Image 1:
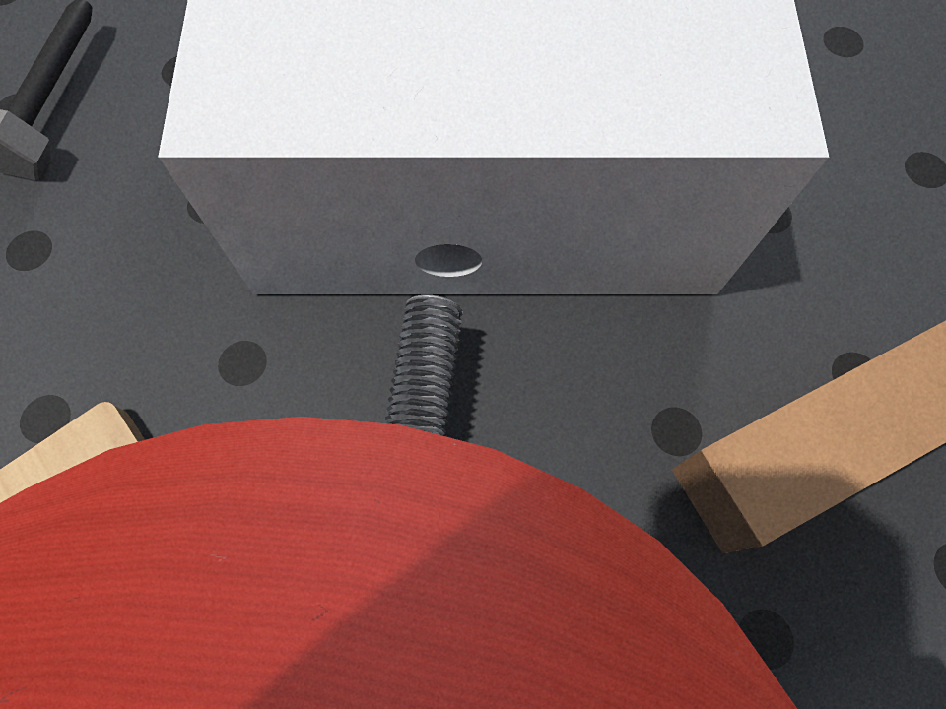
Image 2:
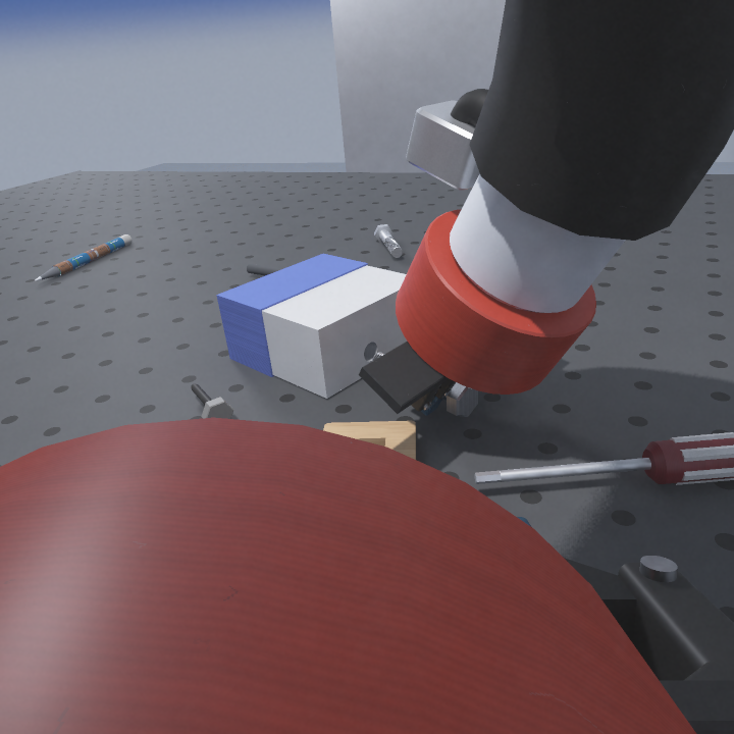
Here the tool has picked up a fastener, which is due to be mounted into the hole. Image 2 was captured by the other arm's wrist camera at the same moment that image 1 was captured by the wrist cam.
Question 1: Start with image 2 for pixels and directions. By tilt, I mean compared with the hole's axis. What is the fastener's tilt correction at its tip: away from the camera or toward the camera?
The tip needs 6° toward the camera.
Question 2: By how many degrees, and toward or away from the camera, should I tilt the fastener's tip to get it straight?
6 degrees, toward the camera.
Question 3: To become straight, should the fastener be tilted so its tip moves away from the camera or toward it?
It should be tilted so its tip moves toward the camera.
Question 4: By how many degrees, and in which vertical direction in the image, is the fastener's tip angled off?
4° up
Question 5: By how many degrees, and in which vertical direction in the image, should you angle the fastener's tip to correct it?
4° down
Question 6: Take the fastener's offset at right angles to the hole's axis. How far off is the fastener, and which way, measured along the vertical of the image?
3 mm toward the bottom
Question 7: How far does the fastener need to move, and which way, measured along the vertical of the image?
3 mm toward the top
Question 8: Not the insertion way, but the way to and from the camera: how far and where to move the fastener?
1 mm farther from the camera
